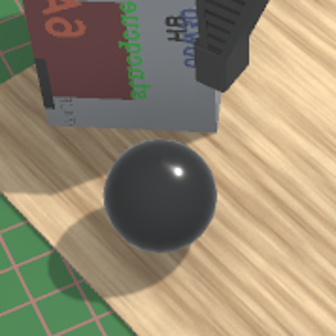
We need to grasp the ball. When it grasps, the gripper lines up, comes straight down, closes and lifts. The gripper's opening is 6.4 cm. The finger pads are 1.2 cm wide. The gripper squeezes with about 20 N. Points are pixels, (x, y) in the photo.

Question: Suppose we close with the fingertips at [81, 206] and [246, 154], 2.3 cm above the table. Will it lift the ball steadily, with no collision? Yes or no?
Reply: Yes
